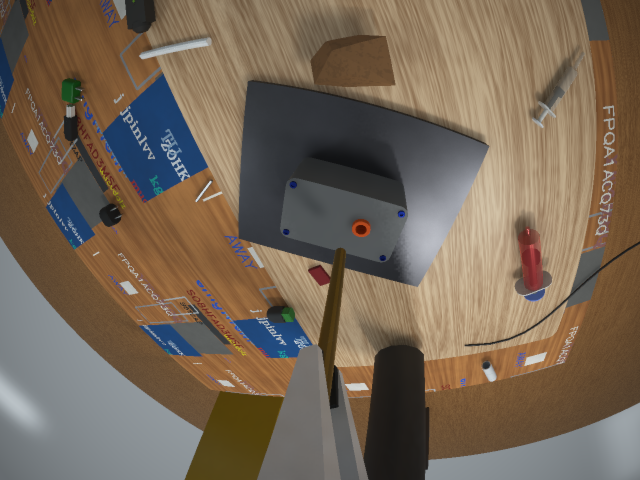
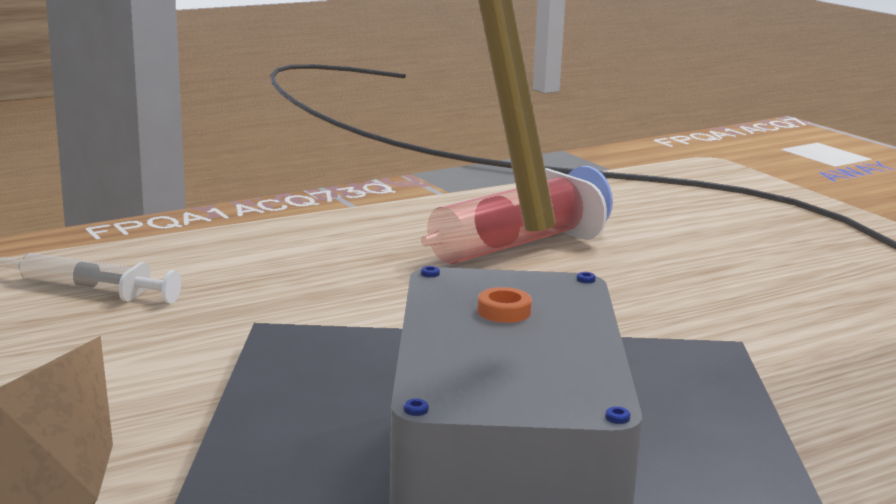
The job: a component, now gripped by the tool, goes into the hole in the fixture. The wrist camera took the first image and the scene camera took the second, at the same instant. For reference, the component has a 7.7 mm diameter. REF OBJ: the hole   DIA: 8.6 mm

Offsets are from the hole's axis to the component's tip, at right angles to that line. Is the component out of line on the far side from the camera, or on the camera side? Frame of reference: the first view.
On the far side from the camera, 5.8 mm.
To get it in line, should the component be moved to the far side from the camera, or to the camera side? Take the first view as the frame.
To the camera side, 5.8 mm.
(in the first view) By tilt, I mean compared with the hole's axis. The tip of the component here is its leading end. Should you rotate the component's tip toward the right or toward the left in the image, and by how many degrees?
Toward the right, 2°
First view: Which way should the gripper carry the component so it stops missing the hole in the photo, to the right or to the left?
It should carry it to the right.
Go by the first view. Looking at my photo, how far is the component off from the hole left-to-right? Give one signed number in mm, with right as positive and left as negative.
-11.5 mm
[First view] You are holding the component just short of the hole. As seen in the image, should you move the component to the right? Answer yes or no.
Yes
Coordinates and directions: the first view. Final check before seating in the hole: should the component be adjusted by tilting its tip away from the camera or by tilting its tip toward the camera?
It should be adjusted by tilting its tip 14° toward the camera.
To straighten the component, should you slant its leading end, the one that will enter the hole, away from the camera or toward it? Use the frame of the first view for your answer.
toward
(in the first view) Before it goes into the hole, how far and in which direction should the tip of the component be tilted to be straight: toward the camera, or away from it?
14° toward the camera
